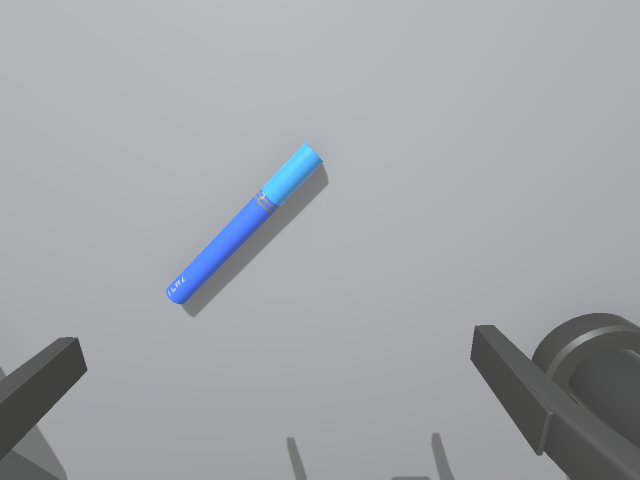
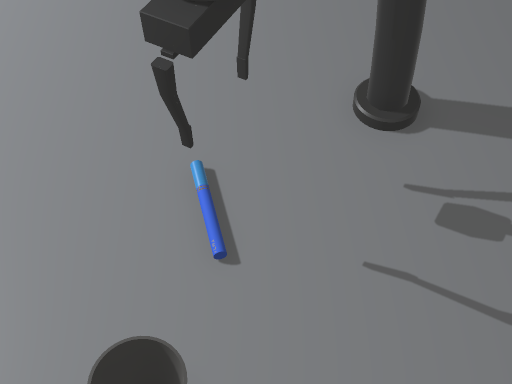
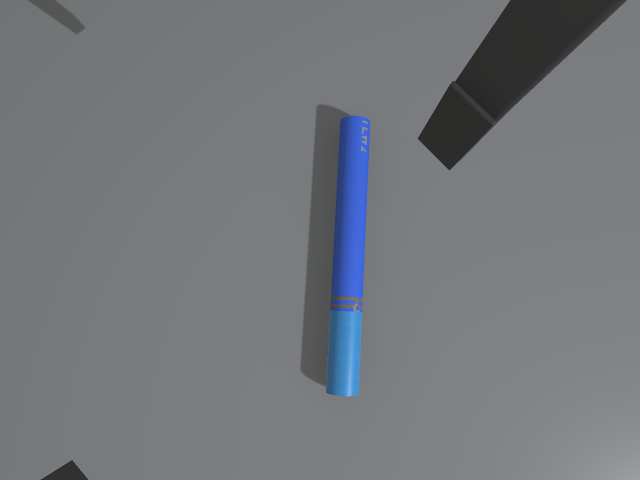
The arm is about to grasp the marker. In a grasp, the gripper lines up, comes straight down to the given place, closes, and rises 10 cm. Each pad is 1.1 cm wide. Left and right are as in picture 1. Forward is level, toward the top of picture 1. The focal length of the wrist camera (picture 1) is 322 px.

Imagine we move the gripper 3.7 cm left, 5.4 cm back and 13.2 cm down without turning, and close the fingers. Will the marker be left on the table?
Yes

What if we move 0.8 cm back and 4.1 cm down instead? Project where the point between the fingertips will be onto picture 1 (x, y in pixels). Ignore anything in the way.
(290, 300)

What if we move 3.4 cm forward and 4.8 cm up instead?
(217, 364)
